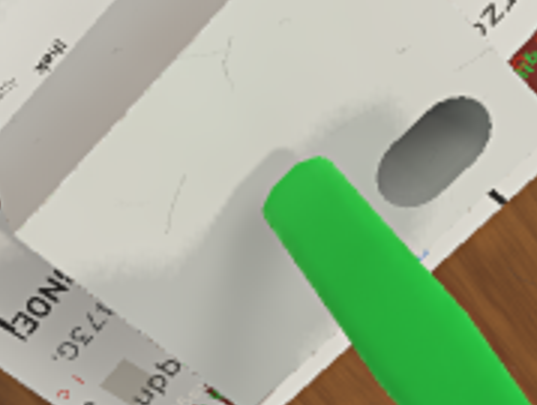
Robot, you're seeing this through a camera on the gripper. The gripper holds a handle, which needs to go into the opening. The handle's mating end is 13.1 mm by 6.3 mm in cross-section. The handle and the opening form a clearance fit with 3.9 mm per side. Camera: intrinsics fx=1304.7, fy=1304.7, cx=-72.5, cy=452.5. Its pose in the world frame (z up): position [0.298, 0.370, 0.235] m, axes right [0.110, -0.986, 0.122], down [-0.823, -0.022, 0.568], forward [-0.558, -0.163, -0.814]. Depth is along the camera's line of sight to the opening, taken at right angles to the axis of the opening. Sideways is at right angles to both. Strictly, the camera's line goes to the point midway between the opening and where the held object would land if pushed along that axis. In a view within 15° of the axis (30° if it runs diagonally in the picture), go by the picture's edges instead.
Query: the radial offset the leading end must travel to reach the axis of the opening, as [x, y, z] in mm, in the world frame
[3.0, -27.7, 0.0]
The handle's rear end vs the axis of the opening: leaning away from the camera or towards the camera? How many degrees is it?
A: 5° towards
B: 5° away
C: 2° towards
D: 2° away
A
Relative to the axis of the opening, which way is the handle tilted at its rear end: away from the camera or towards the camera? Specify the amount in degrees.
towards, 5°
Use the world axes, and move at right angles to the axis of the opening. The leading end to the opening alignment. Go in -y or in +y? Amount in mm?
-y, 27.7 mm
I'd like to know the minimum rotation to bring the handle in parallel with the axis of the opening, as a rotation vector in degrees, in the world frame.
[4, -2, 0]
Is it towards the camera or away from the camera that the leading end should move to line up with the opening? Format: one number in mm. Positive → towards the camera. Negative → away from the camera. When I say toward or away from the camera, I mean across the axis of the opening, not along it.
-21.0
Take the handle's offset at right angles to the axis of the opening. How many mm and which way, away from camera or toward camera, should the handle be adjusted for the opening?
21.0 mm away from the camera.
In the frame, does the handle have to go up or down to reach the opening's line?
It has to go up in the frame.
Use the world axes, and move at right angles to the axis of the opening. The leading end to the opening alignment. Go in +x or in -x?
+x
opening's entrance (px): (433, 153)
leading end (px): (291, 182)
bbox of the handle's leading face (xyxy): [270, 162, 313, 203]
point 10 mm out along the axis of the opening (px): (460, 177)
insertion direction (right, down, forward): [-0.12, -0.57, 0.81]
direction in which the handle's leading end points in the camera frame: [-0.05, -0.54, 0.84]
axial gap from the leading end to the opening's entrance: 9.0 mm
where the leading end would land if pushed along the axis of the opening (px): (272, 161)
